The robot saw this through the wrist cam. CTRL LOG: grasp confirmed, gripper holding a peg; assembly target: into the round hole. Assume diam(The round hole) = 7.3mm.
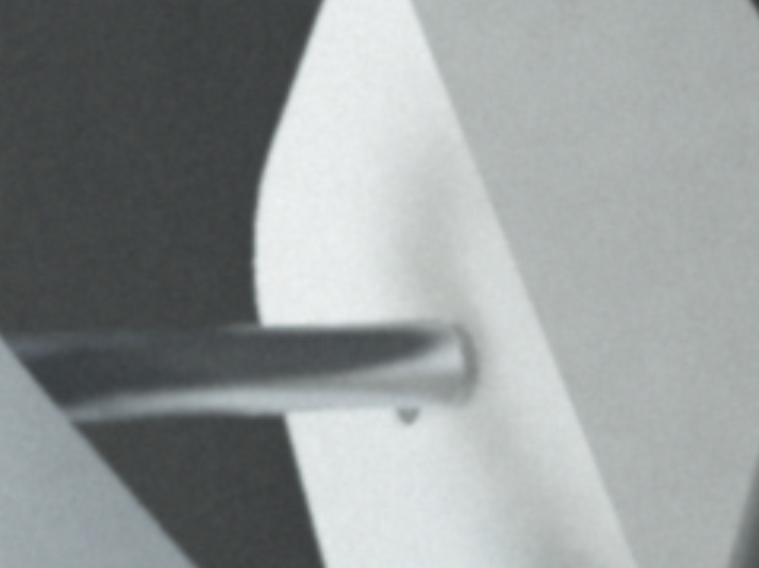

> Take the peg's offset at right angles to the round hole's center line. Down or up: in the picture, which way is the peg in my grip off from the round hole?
up

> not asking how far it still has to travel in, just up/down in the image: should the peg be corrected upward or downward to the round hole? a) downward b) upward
a

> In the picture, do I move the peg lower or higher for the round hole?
Move it lower in the picture.

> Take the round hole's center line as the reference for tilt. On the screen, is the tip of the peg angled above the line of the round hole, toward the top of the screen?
Yes

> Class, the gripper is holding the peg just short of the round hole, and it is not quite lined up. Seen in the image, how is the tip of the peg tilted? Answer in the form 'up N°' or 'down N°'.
up 5°

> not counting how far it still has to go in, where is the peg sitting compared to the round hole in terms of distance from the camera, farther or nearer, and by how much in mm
nearer, 12.2 mm

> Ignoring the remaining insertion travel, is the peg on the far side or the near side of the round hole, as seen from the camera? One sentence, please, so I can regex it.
It is on the near side.

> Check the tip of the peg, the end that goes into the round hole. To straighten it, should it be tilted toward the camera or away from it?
Toward the camera

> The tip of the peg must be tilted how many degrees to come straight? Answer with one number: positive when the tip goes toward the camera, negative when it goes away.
+9°

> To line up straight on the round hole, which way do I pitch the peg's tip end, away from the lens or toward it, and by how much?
Toward the lens, 9°
